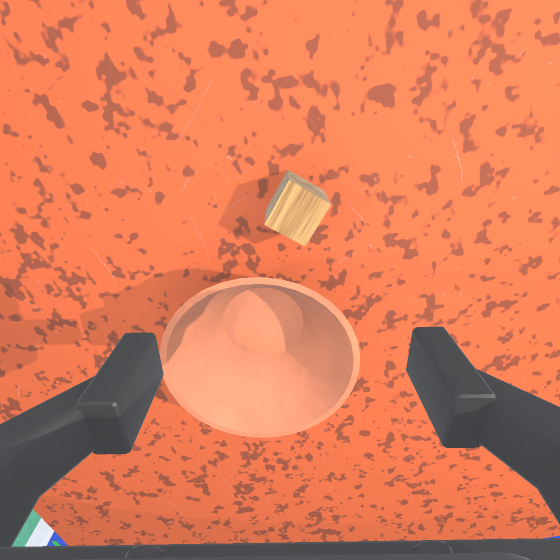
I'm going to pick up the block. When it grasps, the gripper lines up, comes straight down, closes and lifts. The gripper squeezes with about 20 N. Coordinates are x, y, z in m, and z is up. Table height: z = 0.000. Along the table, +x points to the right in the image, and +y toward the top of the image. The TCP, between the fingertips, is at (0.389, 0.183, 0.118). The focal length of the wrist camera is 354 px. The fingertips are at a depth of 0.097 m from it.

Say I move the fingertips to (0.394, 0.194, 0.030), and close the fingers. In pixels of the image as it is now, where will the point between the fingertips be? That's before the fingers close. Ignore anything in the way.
(292, 220)

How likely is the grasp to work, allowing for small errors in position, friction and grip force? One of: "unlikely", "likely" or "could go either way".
could go either way
